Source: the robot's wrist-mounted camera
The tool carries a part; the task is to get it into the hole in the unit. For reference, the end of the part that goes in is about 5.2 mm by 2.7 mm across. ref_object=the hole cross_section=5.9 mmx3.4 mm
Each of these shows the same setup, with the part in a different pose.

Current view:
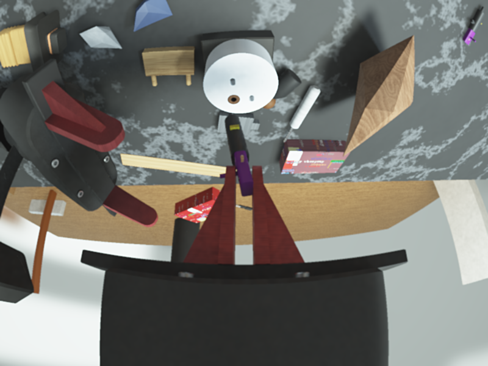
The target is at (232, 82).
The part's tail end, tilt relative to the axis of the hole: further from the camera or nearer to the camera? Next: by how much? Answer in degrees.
Nearer, 7 degrees
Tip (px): (230, 116)
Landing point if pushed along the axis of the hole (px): (229, 86)

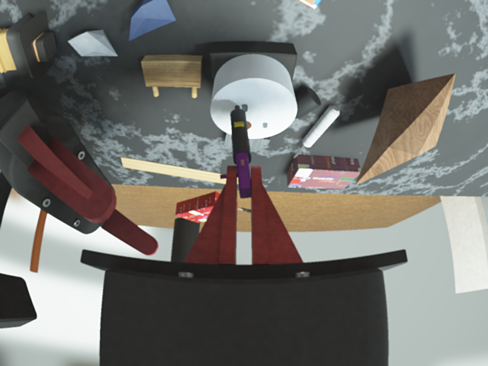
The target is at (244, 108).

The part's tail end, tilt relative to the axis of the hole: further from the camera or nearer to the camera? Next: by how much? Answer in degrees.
Nearer, 2 degrees
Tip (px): (237, 108)
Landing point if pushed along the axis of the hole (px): (237, 105)

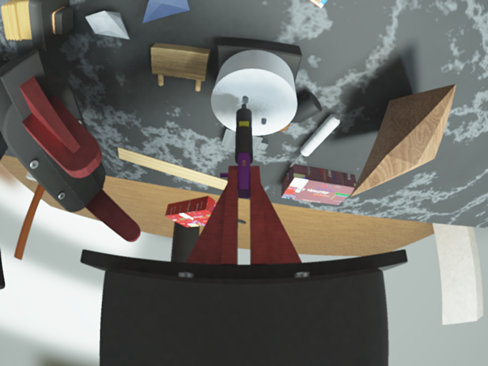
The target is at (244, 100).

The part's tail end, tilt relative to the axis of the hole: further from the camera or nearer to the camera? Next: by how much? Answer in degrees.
Further, 4 degrees
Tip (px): (243, 107)
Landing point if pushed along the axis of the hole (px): (244, 100)

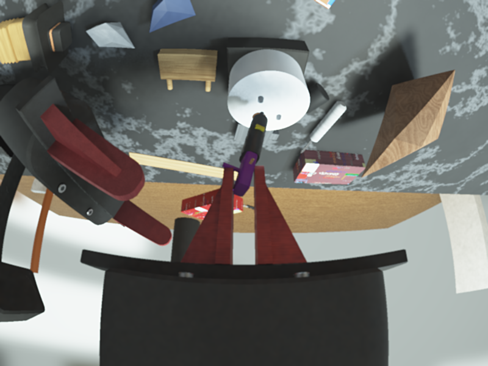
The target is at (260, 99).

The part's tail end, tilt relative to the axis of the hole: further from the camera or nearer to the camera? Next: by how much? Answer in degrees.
Nearer, 9 degrees
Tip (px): (261, 114)
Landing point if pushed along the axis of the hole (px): (260, 101)

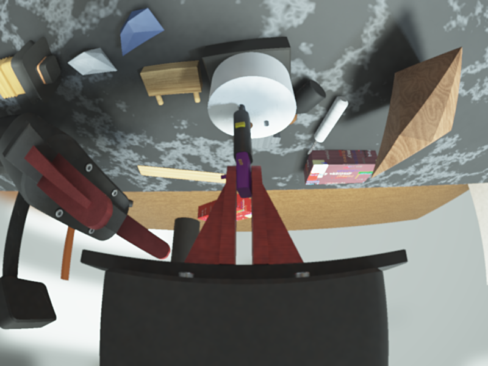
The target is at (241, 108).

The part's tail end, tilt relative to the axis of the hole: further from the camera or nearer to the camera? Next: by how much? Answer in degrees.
Nearer, 3 degrees
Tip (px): (241, 109)
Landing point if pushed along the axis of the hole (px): (241, 108)

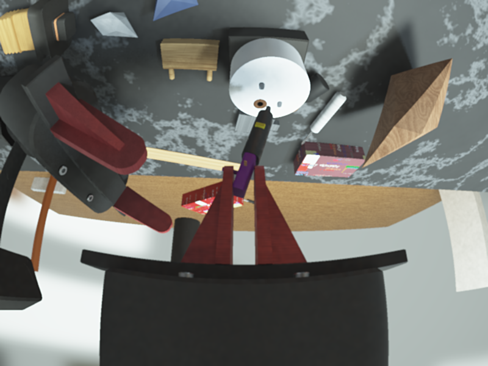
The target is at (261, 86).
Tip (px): (268, 108)
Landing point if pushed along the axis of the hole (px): (266, 86)

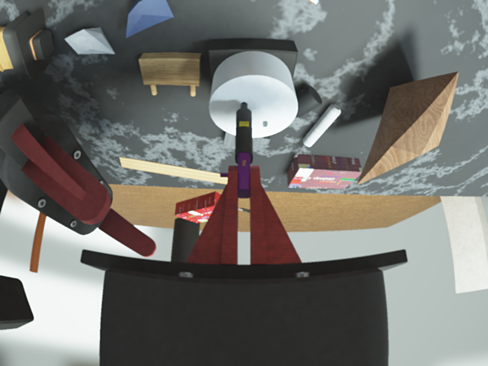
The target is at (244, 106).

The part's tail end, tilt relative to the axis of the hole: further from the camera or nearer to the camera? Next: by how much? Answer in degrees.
0 degrees
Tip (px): (244, 107)
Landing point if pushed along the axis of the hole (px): (244, 106)

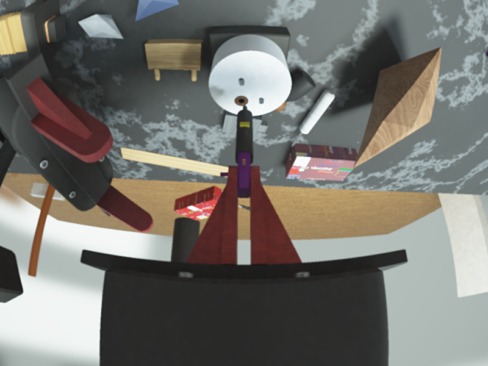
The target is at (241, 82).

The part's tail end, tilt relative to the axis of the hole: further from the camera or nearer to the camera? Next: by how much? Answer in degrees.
0 degrees
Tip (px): (245, 108)
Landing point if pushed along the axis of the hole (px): (244, 89)
